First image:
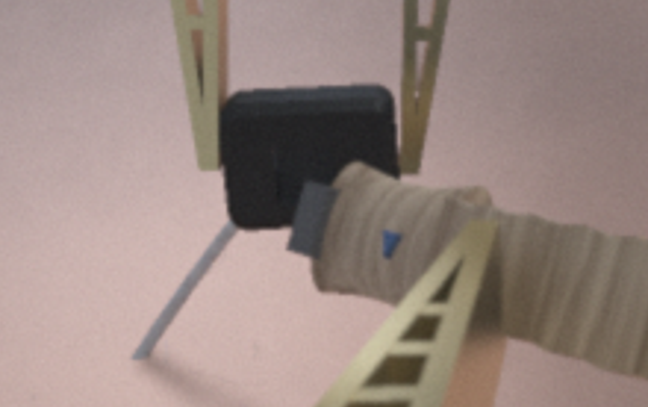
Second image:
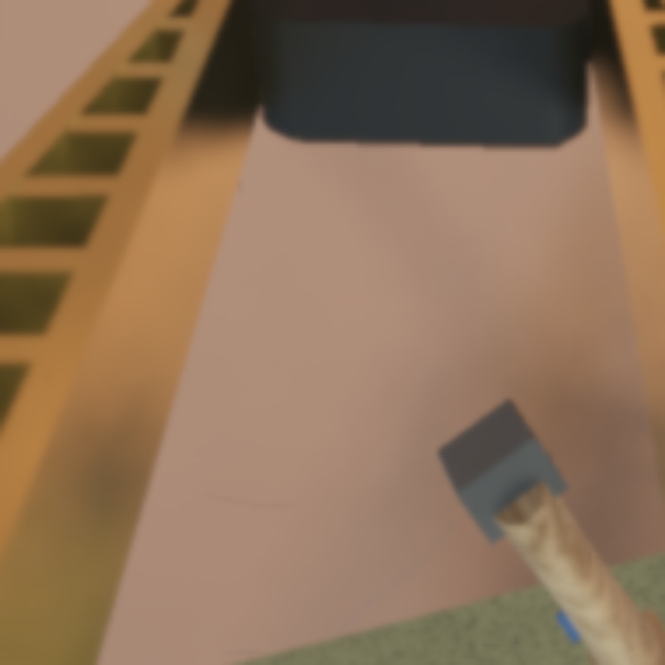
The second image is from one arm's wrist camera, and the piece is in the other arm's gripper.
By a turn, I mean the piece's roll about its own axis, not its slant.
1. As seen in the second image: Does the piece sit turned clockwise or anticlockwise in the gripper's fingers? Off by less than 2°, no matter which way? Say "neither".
anticlockwise

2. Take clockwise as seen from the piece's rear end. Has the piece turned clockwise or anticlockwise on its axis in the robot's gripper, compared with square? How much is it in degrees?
clockwise, 22°

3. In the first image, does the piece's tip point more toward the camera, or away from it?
away
